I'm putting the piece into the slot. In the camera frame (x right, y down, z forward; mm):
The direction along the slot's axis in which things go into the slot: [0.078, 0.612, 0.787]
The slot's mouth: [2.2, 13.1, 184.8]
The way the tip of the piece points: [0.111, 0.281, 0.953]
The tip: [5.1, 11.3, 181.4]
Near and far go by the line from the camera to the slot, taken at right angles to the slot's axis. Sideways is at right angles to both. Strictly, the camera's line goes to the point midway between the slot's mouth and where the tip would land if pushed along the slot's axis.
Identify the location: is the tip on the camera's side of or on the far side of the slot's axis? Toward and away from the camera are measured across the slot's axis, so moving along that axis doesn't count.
camera's side
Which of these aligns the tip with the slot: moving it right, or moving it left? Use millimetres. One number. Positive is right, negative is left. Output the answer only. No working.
-3.1
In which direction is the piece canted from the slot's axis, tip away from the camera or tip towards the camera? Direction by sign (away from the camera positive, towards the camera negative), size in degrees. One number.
21.1
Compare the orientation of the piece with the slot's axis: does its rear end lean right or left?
left
